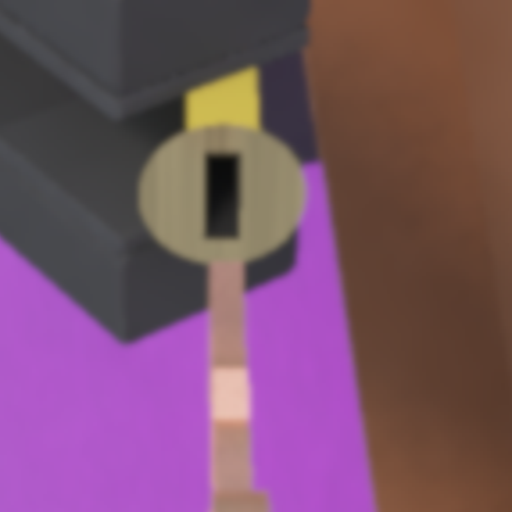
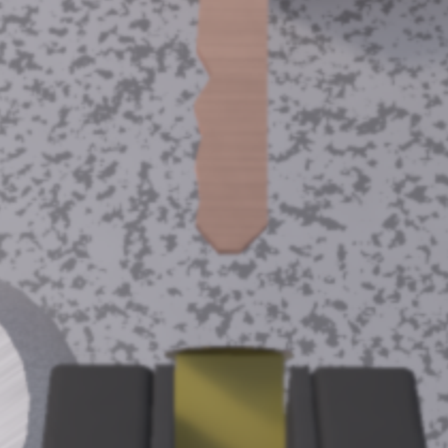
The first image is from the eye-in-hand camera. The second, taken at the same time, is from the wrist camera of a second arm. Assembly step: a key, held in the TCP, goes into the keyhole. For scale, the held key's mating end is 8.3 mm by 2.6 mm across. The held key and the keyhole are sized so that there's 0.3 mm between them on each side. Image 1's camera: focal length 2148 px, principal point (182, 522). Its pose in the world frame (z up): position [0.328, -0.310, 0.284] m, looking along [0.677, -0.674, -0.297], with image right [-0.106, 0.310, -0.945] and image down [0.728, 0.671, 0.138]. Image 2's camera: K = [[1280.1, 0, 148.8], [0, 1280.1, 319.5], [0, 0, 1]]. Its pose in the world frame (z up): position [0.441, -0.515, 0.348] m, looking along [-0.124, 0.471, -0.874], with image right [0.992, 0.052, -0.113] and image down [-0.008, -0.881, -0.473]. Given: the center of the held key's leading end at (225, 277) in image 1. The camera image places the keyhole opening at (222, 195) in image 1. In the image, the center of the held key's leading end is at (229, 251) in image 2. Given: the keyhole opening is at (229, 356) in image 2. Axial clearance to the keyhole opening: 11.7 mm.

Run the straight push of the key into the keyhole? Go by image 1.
Yes. It's lined up and straight, so push it straight in.
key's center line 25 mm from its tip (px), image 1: (231, 481)
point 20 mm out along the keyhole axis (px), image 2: (229, 179)
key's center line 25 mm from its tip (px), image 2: (230, 39)
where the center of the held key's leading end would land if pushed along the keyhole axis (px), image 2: (229, 356)
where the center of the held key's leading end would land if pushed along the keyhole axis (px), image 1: (222, 195)
